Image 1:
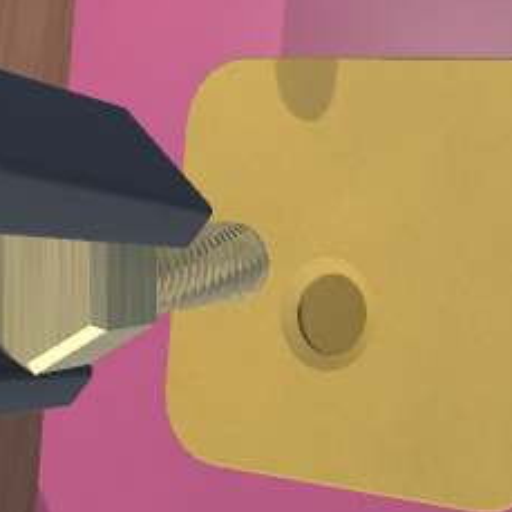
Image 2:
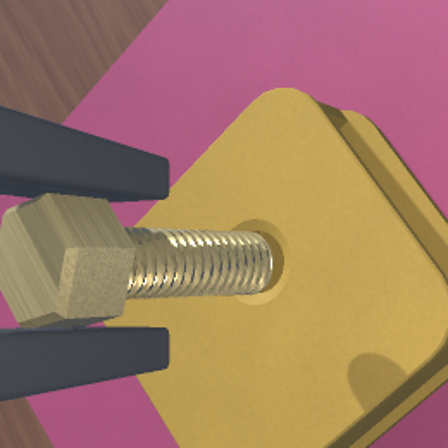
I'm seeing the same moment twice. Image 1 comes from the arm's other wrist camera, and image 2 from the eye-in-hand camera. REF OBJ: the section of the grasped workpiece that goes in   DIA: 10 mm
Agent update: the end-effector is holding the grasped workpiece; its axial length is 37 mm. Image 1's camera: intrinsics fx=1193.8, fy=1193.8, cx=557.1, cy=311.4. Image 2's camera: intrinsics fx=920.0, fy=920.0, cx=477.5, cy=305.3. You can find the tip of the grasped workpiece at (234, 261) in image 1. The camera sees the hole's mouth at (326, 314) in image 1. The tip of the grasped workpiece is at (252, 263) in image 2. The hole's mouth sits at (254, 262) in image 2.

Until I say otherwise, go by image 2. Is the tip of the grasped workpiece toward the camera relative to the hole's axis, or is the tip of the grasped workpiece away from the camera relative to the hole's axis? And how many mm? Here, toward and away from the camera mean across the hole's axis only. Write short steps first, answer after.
Image 2: leading end at (252, 263), hole at (254, 262)
Image 1: leading end at (234, 261), hole at (326, 314)
Let g be the gap along the axis, d the offset away from image 2's camera, and s the offset downward in image 2
s ≈ 0.2 mm
In image 2 it looks 0.3 mm out along the axis: 0.59 g + 0.81 d = 0.3
In image 1 it looks 11.1 mm out along the axis: 0.57 g - 0.56 d - 0.6 s = 11.1
Solving: g = 11.7 mm, d = -8.1 mm
So: toward, 8.1 mm
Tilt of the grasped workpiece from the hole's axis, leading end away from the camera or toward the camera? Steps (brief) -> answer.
If it were straight, the grasped workpiece would be seen about 36° from end-on
It's seen about 46° from end-on
Its back end leans 46 - 36 = 10° away from the camera, so its leading end points toward the camera
So: toward
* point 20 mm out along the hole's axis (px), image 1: (223, 312)
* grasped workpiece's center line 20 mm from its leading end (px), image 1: (135, 270)
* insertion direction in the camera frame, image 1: [0.41, 0.01, 0.91]
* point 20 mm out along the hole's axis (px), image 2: (173, 256)
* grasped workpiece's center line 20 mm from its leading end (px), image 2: (143, 263)
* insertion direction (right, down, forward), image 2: [0.38, 0.00, 0.92]
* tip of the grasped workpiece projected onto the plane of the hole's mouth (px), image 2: (294, 266)
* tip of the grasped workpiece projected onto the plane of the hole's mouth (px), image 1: (293, 266)
